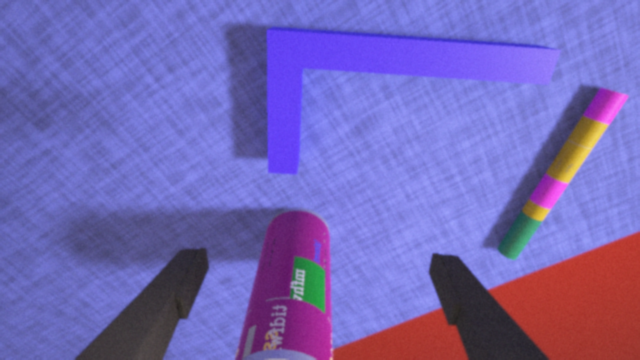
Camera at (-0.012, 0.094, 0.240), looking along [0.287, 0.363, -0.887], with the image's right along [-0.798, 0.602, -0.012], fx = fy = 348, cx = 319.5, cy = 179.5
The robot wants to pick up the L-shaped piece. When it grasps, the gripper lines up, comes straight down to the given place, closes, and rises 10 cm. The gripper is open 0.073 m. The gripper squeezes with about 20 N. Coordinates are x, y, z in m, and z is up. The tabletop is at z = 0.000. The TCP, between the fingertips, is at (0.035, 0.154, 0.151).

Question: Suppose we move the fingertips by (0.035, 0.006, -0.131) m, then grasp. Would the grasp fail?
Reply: No.

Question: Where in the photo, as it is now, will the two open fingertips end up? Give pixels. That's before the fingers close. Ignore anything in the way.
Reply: (234, 161) and (339, 163)
